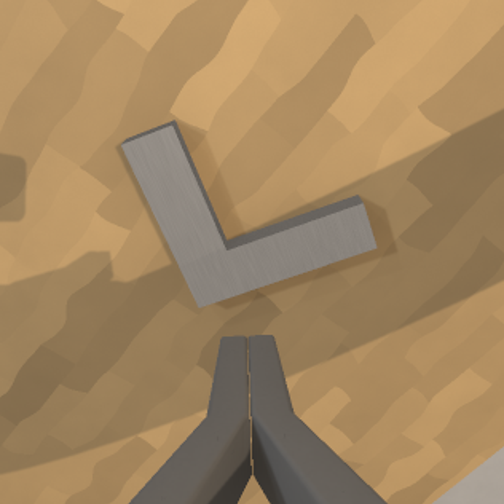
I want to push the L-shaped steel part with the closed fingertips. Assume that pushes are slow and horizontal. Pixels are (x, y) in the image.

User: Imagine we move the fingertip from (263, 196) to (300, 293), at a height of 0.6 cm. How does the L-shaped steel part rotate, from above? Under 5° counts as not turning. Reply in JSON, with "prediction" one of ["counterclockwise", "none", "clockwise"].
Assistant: {"prediction": "clockwise"}
